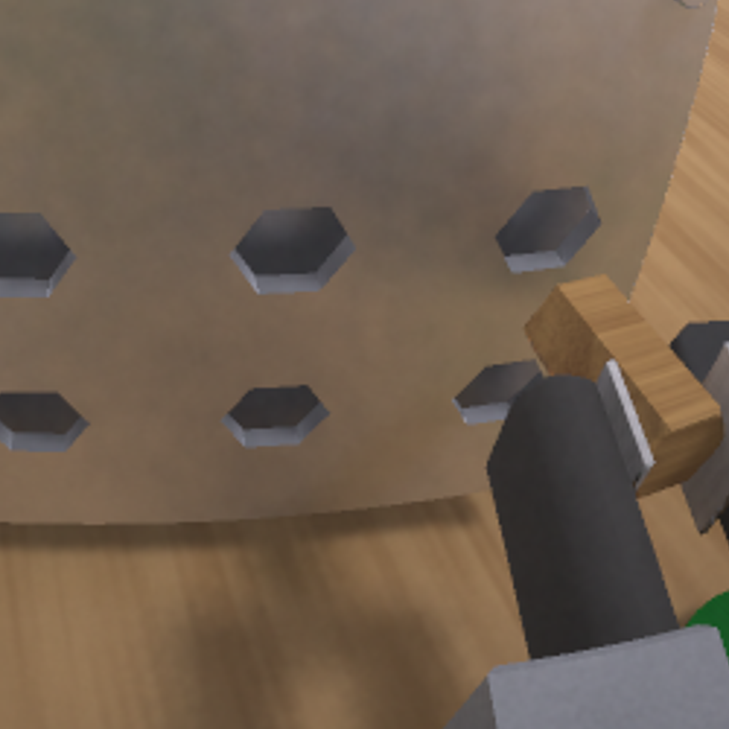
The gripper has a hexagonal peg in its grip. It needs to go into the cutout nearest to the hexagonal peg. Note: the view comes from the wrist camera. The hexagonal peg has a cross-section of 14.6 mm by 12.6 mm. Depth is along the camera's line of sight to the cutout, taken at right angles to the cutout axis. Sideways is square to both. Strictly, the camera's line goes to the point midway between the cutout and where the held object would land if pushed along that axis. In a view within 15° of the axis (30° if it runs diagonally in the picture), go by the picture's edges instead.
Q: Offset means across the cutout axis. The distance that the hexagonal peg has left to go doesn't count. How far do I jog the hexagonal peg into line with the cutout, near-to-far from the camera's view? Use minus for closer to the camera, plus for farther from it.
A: -9.1 mm
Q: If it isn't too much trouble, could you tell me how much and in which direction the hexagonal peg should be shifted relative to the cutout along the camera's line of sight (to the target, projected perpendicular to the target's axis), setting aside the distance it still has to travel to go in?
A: 9.1 mm toward the camera
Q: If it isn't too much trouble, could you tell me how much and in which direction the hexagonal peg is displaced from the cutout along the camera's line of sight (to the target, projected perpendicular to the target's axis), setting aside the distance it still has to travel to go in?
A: 9.1 mm away from the camera
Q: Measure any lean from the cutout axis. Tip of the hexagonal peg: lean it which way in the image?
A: Right
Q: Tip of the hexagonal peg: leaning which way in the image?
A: Left
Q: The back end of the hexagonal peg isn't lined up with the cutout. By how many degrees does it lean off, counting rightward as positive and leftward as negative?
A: +6°
